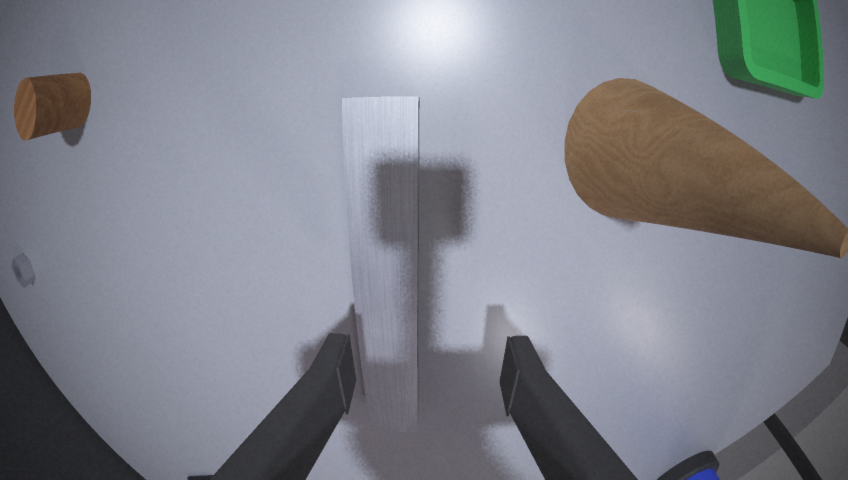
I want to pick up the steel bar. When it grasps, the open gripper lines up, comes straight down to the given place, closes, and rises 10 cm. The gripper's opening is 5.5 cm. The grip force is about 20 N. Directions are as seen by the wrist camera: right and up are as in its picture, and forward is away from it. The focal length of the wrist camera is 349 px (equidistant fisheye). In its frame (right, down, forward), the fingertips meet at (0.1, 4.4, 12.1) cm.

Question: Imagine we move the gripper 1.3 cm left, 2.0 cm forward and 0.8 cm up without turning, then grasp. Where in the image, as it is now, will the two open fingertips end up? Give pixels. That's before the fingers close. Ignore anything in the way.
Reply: (332, 323) and (462, 326)

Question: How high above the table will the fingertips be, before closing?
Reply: 2.4 cm

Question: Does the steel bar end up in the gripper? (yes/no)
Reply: no
